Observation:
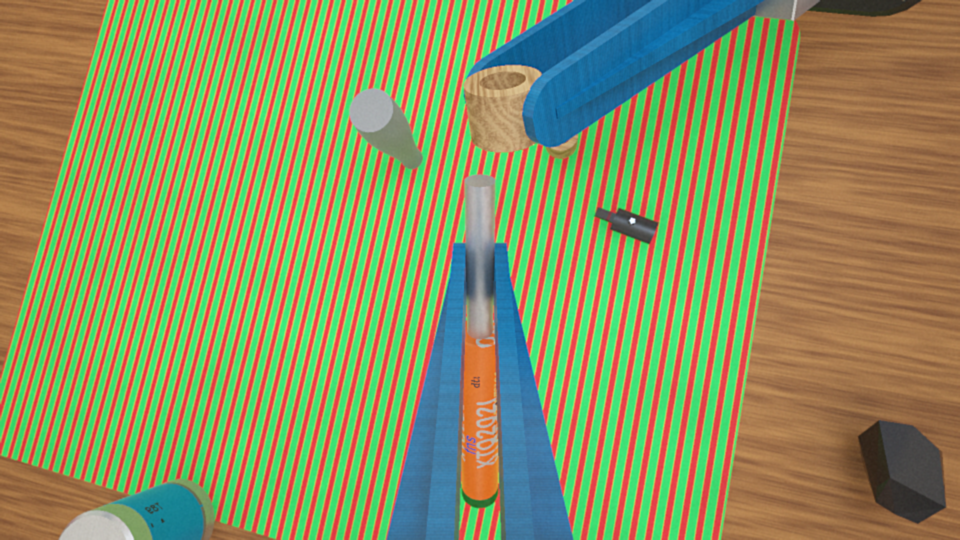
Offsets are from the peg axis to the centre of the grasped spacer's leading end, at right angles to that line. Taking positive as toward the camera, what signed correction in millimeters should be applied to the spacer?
+7.1 mm
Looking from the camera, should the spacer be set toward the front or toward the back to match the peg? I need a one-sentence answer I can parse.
It should be set toward the front.
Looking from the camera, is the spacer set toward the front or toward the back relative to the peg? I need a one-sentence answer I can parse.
It is set toward the back.
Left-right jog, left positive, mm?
7.8 mm
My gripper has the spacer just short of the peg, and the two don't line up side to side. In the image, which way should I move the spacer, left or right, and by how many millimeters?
Left, 7.8 mm
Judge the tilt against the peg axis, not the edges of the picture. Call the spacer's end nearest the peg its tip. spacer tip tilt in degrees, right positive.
7
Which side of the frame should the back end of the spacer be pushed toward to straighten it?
Right
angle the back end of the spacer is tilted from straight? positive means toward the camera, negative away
+7°
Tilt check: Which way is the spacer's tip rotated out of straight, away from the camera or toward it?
The tip is rotated 7° away from the camera.
